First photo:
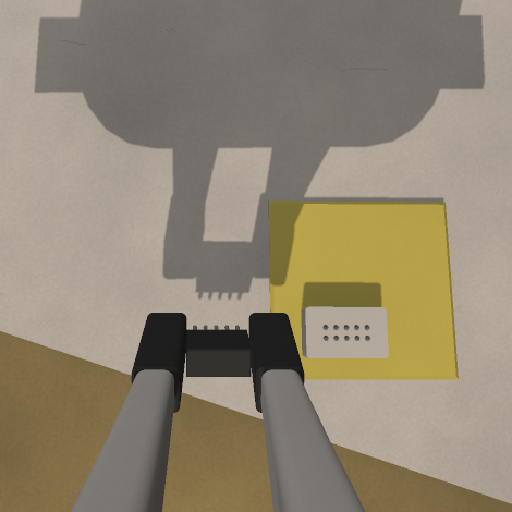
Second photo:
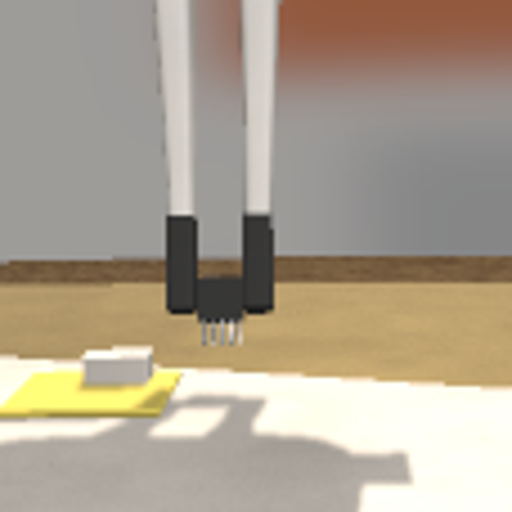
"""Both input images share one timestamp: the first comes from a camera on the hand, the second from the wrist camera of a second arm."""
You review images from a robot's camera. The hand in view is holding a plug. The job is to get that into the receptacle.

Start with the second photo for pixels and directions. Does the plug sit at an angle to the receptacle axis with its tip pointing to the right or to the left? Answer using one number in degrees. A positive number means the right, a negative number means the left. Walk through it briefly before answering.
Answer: Tip at (222, 344)
20 mm back along its center line: (220, 278)
If it were straight, that would be at (219, 278)
The difference has a component of 2.2 px to the right
At about 3.36 px/mm, that's 2.2 / 3.36 = 0.7 mm
Its tail end leans asin(0.7 / 20) = 2° that way, so its tip points to the left
=> -2

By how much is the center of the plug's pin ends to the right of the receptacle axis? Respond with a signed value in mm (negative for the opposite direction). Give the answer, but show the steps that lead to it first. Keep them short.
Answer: Tip at (222, 344), receptacle at (117, 353)
Gap along the axis ≈ 2.1 mm
Pushed straight in, it lands at (222, 351)
Its miss has a component of 104.9 px to the right
Scale that way ≈ 3.33 px/mm
Offset = 104.9 / 3.33 = 31.5 mm
=> 31.5

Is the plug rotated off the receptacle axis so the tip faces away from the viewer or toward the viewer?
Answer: Toward

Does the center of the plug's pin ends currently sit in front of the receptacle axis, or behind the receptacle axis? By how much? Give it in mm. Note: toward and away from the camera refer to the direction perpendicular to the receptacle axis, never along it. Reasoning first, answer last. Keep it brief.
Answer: Tip at (222, 344), receptacle at (117, 353)
Gap along the axis ≈ 2.1 mm
Pushed straight in, it lands at (222, 351)
Its miss has a component of 3.6 px toward the viewer
Scale that way ≈ 0.74 px/mm
Offset = 3.6 / 0.74 = 4.9 mm
=> 4.9 mm in front

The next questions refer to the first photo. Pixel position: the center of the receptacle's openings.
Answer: (346, 332)

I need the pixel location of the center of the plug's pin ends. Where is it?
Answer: (216, 332)

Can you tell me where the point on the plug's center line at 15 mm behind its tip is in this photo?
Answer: (217, 354)

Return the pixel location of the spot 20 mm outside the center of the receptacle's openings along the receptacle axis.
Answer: (365, 332)

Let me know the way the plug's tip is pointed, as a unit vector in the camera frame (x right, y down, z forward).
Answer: [-0.03, -0.11, 0.99]

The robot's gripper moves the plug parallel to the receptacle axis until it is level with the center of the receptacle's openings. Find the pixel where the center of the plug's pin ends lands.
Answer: (215, 332)
